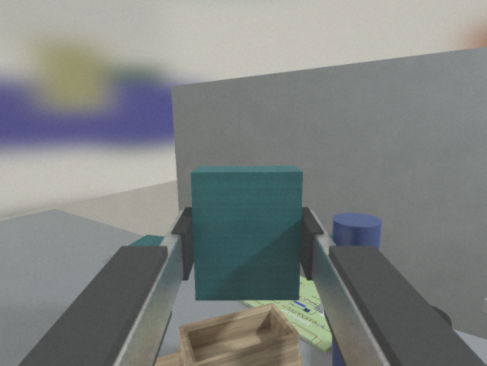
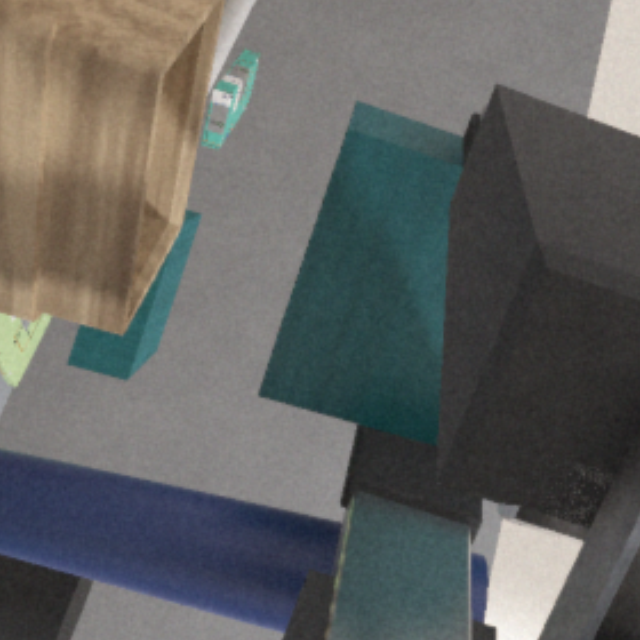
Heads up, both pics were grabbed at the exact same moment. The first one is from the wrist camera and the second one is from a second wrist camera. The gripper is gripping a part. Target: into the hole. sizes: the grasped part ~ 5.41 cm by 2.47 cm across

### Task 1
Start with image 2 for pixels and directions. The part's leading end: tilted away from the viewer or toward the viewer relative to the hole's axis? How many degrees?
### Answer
toward, 1 degree

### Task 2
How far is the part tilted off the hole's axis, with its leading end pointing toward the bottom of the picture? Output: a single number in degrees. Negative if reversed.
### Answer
-1

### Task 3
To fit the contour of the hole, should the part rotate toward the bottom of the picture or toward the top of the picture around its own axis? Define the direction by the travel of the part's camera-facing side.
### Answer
down

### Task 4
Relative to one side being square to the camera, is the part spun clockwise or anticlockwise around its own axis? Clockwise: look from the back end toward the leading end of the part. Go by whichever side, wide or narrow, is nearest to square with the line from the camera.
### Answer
anticlockwise

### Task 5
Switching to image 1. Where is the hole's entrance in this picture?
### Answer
(237, 330)

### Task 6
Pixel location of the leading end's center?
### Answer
(247, 288)

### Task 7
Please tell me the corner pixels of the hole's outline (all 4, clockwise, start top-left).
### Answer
(186, 328), (270, 307), (289, 331), (196, 359)

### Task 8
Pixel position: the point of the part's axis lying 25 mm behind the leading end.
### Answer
(246, 246)

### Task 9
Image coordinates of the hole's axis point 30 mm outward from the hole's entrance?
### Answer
(236, 283)

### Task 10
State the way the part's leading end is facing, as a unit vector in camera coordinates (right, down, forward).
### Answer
[0.01, 0.98, 0.18]

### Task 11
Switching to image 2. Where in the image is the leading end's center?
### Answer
(308, 243)

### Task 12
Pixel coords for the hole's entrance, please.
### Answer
(173, 164)

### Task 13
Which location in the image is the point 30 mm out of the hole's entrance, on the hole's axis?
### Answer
(325, 211)

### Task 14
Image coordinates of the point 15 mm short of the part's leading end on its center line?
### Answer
(382, 266)

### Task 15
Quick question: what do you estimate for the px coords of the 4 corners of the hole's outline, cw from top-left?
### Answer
(217, 10), (177, 225), (132, 308), (167, 79)

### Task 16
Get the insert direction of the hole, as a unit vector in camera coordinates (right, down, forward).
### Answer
[-0.94, -0.31, -0.13]

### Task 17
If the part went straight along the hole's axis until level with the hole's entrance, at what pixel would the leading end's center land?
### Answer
(160, 198)

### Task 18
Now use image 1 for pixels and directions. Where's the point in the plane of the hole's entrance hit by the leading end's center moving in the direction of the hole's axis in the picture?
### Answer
(247, 334)

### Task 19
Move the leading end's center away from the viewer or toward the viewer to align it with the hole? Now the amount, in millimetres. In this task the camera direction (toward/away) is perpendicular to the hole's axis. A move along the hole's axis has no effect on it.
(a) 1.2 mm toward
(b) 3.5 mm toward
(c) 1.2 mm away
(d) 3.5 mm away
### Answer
d

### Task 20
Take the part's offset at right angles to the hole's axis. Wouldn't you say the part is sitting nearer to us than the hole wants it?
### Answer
Yes
